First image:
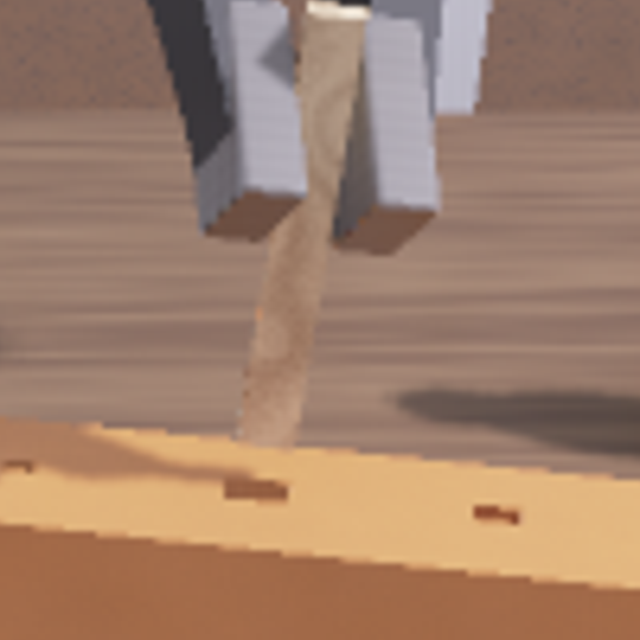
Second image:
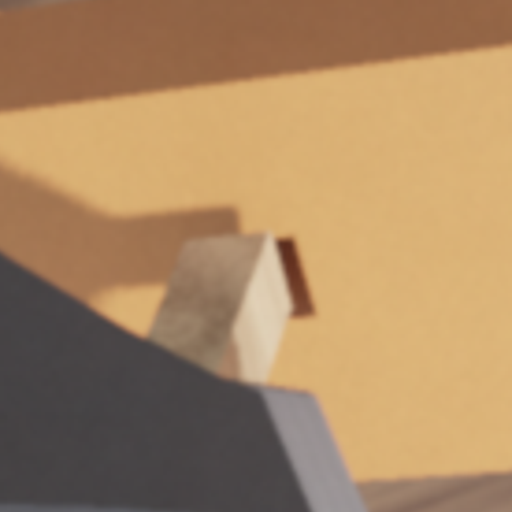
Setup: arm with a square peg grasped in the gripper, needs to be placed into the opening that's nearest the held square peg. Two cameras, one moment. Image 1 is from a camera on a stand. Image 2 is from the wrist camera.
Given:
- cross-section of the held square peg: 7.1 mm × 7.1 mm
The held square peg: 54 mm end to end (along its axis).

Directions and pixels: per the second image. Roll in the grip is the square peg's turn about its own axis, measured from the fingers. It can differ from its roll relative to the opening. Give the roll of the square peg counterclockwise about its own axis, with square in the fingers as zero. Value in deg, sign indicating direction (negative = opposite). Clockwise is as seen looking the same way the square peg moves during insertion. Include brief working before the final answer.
Across its leading end, its midline runs from (197, 278) to (280, 269)
Square in the fingers, that would run from (205, 293) to (272, 253)
So it's rolled about 25° clockwise
Final answer: -25
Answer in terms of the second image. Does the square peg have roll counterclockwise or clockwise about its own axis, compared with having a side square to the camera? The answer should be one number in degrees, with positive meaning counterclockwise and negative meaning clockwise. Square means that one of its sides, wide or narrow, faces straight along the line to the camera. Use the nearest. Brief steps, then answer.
Across its leading end, its midline runs from (197, 278) to (280, 269)
Square to the camera, that would run from (197, 257) to (279, 290)
So it's rolled about 32° counterclockwise
Final answer: 32
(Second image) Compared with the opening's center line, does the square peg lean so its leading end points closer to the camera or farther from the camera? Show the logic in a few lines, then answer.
If it were straight, the square peg would be seen about 37° from end-on
It's seen about 34° from end-on
Its rear end leans 37 - 34 = 3° closer to the camera, so its leading end points farther from the camera
Final answer: farther
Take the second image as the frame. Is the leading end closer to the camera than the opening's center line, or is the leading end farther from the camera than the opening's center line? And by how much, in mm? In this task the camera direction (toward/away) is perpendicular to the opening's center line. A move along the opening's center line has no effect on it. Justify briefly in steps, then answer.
The second image: leading end at (238, 274), opening at (260, 281)
The first image: leading end at (266, 440), opening at (256, 490)
Let g be the gap along the axis, d the offset away from the second image's camera, and s the offset to the right in the second image
s ≈ -1.9 mm
In the second image it looks 0.1 mm out along the axis: 0.6 g + 0.8 d + 0.01 s = 0.1
In the first image it looks 6.2 mm out along the axis: 0.95 g - 0.28 d - 0.17 s = 6.2
Solving: g = 5.1 mm, d = -3.7 mm
Final answer: closer, 3.7 mm
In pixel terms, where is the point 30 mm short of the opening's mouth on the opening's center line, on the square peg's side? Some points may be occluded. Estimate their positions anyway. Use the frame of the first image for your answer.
(286, 256)
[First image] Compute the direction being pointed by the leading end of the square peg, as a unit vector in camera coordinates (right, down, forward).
[-0.08, 0.91, 0.40]
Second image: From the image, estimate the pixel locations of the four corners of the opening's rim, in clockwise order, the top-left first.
(201, 245), (294, 235), (317, 316), (227, 325)
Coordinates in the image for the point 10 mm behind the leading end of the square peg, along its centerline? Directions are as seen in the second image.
(212, 342)
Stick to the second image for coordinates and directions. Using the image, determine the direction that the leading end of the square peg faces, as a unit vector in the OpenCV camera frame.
[0.20, -0.63, 0.75]
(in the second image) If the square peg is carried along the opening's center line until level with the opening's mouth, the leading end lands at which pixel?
(252, 238)
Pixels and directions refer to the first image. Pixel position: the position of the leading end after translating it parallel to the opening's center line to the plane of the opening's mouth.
(261, 479)
